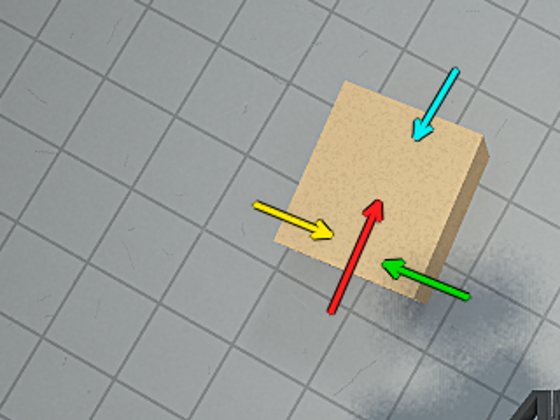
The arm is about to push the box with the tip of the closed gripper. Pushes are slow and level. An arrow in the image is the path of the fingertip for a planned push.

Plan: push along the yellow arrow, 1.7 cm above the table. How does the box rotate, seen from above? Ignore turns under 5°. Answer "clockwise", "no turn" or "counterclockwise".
counterclockwise
